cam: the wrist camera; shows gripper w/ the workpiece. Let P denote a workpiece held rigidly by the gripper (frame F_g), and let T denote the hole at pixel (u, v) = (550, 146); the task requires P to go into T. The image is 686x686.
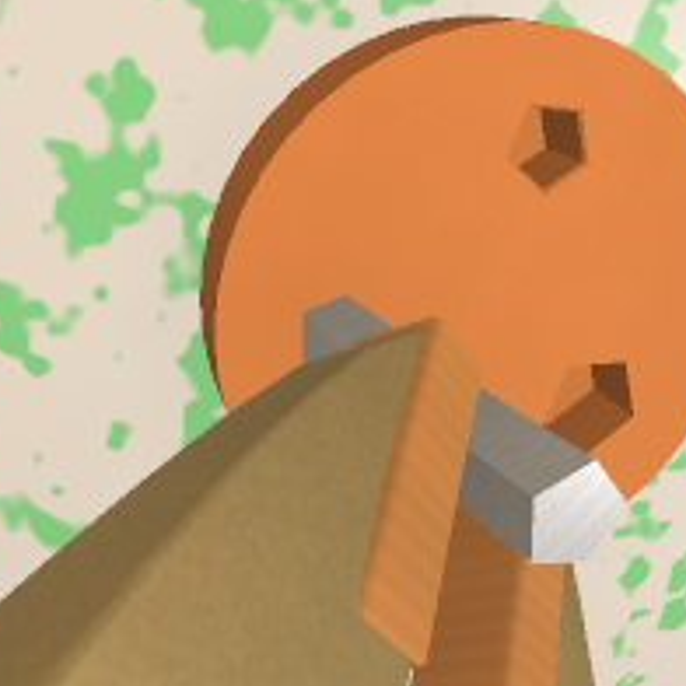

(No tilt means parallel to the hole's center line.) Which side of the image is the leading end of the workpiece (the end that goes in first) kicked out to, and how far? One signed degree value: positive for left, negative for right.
7.0°
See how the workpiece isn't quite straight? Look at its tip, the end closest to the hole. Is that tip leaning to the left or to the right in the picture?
Left
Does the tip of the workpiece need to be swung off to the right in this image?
Yes.
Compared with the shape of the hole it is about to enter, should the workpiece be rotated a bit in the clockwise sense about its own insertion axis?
Yes
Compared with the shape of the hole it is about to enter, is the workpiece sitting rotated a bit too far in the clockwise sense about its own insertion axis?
No
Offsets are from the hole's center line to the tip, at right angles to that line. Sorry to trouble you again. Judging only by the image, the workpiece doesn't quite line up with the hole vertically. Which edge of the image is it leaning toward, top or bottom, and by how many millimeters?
Bottom, 20.7 mm
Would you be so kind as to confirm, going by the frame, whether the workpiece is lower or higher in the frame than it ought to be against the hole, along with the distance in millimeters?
Lower, 20.7 mm
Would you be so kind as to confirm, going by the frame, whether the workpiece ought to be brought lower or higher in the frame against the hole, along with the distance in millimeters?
Higher, 20.7 mm
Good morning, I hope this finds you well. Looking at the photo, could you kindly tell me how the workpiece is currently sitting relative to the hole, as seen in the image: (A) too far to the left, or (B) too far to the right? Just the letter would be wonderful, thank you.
A
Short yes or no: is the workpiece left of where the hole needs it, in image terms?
Yes
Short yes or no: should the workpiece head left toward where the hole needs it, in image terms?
No
